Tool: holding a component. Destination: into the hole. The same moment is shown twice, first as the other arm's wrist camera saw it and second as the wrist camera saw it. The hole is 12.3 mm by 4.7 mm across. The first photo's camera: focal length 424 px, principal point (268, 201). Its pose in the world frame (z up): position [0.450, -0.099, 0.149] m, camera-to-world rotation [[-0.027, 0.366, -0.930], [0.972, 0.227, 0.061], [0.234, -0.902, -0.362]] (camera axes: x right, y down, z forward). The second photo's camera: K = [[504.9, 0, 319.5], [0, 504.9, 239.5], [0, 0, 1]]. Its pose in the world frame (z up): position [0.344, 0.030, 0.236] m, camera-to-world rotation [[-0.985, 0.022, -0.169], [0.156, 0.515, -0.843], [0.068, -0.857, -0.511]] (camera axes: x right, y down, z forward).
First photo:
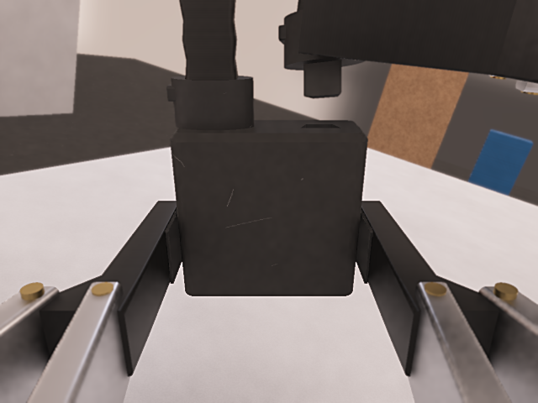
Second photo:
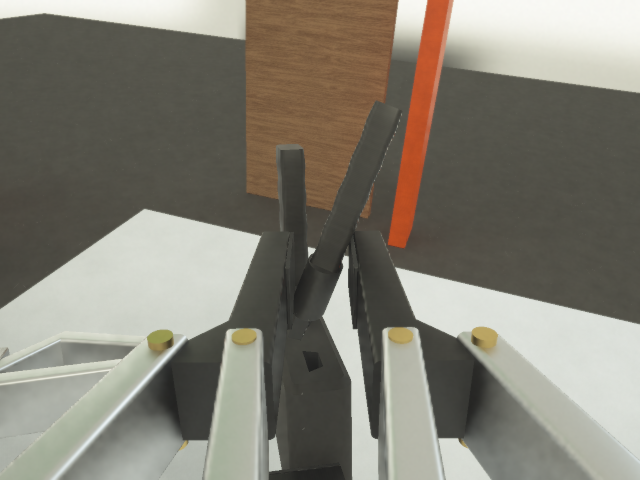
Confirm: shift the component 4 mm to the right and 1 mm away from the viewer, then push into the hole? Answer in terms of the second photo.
Not yet. Swing the component's tail end 23.0° to the left and 3.5° toward the viewer, pivoting on its tip. Turn it 21.3° anticlockwise, as seen from its tail end. Then make that move, and push it straight in.
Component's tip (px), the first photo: (323, 96)
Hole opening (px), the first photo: (319, 126)
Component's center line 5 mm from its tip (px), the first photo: (323, 79)
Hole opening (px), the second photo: (313, 360)
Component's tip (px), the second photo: (297, 333)
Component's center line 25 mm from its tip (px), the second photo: (328, 257)
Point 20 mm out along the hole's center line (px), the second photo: (310, 300)
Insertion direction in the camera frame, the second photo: [0.03, 0.95, 0.31]
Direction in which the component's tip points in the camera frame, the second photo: [-0.36, 0.91, 0.22]
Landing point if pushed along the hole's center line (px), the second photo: (298, 362)
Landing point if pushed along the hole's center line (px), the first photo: (322, 129)
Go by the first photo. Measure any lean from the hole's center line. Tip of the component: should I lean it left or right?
Left.
